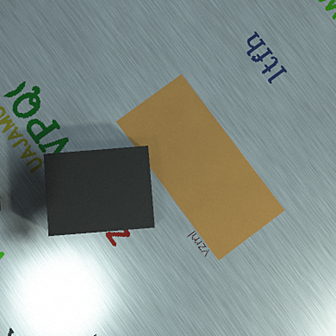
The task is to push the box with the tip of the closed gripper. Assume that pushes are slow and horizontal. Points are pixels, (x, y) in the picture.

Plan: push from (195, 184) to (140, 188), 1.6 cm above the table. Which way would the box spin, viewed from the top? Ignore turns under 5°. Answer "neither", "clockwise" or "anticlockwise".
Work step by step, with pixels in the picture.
In the picture, it goes mostly left.
The center of mass is at (100, 191).
The push's line passes through the center of mass.
Pushing left, through the center of mass, slides it with almost no turn.
Answer: neither
